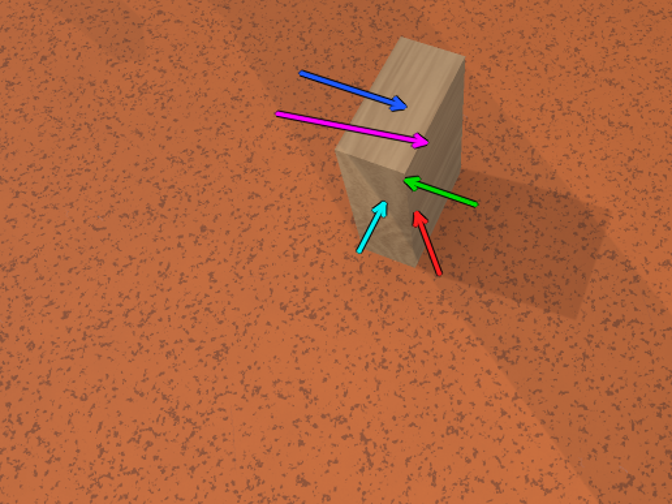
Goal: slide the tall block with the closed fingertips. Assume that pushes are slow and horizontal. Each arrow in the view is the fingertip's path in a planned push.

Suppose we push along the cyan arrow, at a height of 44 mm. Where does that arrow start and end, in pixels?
From (359, 251) to (383, 203)

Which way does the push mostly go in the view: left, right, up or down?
up

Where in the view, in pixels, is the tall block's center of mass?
(408, 162)

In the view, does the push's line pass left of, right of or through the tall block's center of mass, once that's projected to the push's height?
Through it

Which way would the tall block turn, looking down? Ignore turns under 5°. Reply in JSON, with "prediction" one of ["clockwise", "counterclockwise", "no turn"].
{"prediction": "no turn"}
